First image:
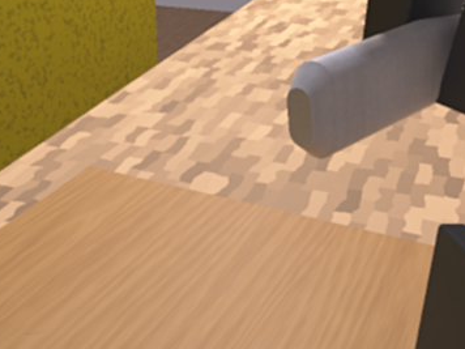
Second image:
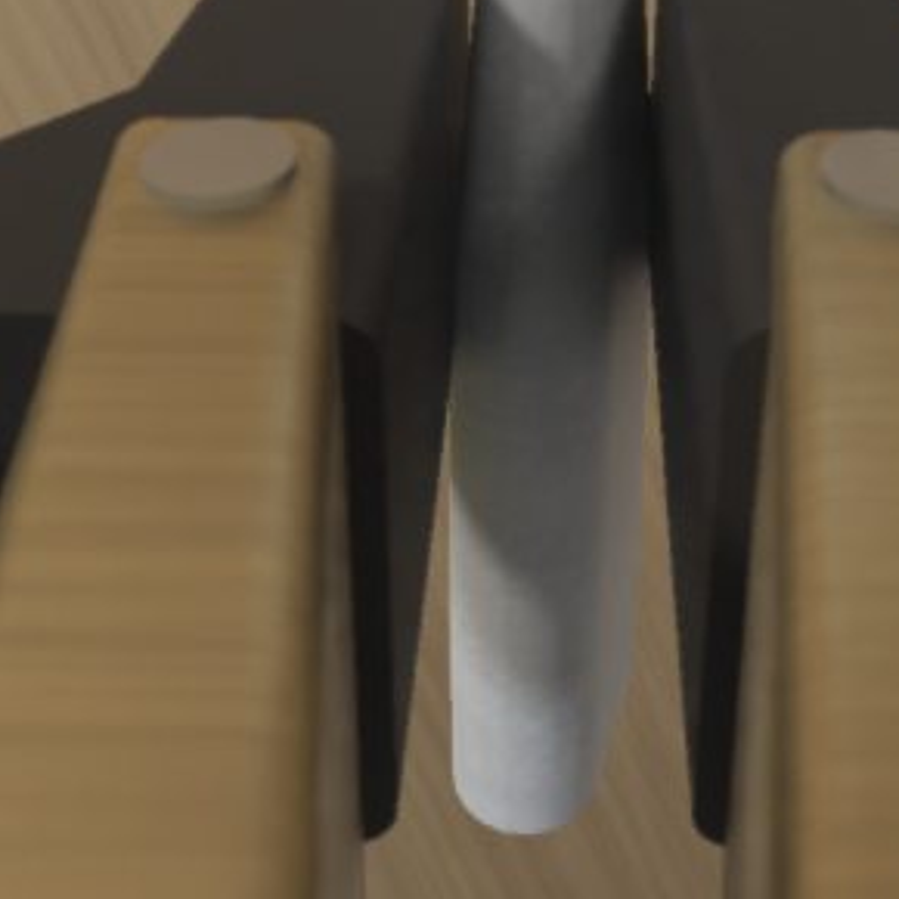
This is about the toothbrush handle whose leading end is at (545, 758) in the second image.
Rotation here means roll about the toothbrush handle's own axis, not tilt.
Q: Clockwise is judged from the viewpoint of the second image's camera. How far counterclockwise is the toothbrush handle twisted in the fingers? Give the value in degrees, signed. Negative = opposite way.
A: -16
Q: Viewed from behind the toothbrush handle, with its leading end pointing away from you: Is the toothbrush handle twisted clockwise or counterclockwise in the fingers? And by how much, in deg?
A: clockwise, 16°
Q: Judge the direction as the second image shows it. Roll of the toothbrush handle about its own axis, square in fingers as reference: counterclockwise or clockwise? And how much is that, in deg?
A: clockwise, 16°
